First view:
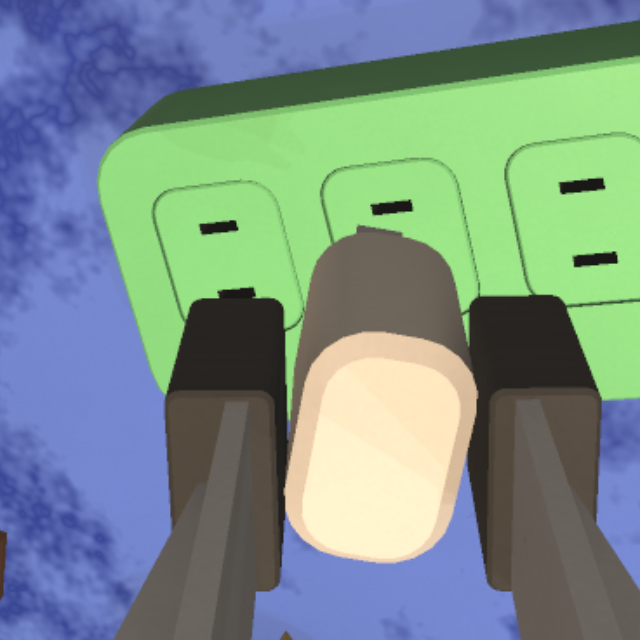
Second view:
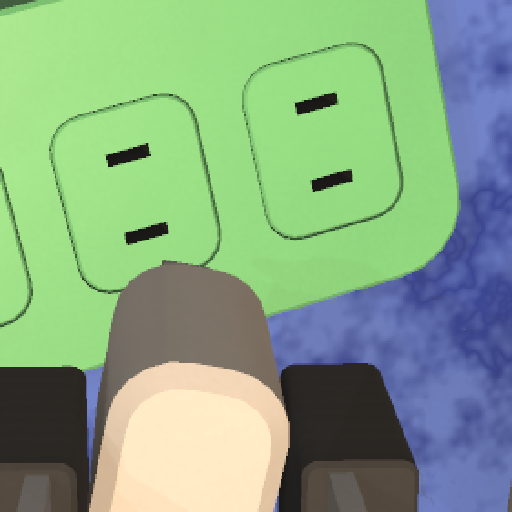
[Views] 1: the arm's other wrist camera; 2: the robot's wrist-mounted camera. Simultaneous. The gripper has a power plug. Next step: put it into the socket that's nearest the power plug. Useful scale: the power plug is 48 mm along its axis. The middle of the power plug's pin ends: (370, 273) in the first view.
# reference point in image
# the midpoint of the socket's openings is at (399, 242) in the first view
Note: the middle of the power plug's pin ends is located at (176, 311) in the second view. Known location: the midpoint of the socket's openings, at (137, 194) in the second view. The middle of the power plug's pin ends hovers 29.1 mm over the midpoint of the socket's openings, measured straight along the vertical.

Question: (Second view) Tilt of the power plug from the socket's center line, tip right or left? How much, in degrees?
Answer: 13° right
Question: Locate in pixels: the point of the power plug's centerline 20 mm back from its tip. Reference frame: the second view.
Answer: (179, 376)
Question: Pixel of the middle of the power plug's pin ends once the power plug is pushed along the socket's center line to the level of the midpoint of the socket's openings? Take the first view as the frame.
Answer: (407, 191)
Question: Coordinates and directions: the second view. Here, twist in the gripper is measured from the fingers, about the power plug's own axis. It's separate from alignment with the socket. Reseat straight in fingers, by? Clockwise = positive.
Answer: -11°
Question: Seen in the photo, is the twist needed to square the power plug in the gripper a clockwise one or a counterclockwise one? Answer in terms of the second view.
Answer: It's a counterclockwise twist.
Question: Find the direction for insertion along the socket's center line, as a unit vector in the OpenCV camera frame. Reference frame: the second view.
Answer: [-0.19, -0.21, 0.96]
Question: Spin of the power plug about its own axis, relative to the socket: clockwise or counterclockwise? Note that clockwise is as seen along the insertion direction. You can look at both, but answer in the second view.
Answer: clockwise
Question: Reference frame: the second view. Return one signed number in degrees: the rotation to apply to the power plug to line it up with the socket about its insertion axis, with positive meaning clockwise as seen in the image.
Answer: -23
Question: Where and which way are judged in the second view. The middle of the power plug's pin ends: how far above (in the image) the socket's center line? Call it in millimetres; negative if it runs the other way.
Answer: -9.3
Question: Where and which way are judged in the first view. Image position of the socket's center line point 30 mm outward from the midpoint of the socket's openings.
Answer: (361, 334)
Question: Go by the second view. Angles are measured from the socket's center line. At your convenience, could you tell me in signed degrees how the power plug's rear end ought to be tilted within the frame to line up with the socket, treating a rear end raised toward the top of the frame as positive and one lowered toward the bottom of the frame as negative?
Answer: +4°
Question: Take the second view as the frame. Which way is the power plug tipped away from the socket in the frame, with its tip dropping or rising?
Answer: rising
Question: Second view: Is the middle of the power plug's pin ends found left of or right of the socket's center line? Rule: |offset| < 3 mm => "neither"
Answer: neither
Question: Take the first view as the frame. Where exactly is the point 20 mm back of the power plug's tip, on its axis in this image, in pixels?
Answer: (373, 338)
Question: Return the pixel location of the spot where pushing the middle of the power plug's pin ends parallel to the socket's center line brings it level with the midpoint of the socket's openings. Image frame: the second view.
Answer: (130, 253)
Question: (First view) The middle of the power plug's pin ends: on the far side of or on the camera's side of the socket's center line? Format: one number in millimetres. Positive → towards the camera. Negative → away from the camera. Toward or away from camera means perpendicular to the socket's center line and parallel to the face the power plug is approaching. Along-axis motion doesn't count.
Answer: 9.1
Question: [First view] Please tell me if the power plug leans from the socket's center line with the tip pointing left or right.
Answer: left
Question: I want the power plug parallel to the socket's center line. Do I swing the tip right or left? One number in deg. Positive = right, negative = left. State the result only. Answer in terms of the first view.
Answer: 11
